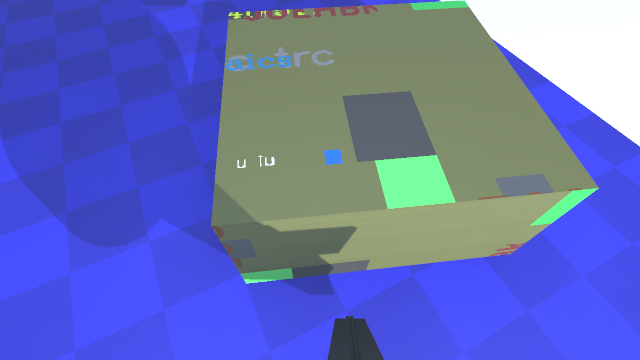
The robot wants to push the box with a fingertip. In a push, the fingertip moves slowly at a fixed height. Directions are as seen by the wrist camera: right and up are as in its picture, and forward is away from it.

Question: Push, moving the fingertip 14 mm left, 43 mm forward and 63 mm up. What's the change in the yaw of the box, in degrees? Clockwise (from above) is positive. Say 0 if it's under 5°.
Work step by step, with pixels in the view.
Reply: The push goes from (348, 329) to (310, 147).
In the view, it goes mostly up.
The center of mass is at (364, 129). Projected to the push's height, it's at (361, 147).
The push's line passes left of the center of mass.
Pushing up, left of the center of mass, turns it clockwise.
Answer: 26
